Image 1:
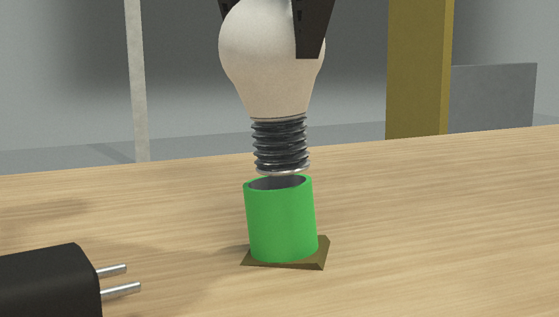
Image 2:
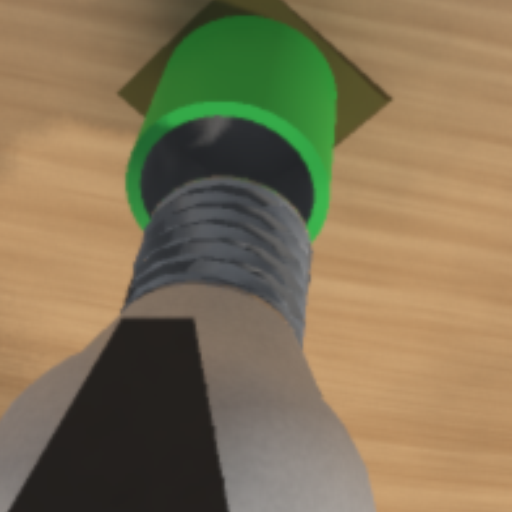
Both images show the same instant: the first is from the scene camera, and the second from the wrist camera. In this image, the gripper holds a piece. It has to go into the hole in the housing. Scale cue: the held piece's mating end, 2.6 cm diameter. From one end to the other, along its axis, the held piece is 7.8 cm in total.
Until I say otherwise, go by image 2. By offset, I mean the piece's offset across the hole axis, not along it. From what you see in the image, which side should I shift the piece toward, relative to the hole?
The left
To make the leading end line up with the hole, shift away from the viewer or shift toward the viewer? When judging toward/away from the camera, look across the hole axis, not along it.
Toward
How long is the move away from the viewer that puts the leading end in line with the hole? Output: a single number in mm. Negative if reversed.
-4.3
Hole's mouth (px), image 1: [276, 181]
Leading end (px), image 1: [283, 169]
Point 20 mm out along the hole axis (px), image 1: [272, 139]
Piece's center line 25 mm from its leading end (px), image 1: [278, 114]
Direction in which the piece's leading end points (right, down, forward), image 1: [0.09, 0.97, 0.23]
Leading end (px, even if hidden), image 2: [229, 241]
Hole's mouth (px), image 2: [226, 193]
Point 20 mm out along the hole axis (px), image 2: [208, 270]
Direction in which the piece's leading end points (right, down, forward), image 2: [0.08, -0.52, 0.85]
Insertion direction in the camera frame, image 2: [0.08, -0.49, 0.87]
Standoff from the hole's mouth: 6.5 mm
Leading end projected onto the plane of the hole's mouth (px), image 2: [234, 218]
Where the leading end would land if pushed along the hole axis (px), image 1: [284, 182]
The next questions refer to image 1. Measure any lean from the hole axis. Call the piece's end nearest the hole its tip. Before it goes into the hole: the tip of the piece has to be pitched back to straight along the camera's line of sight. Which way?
Toward the lens
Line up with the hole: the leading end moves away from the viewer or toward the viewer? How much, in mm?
3.3 mm away
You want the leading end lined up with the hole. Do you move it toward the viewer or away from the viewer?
Away
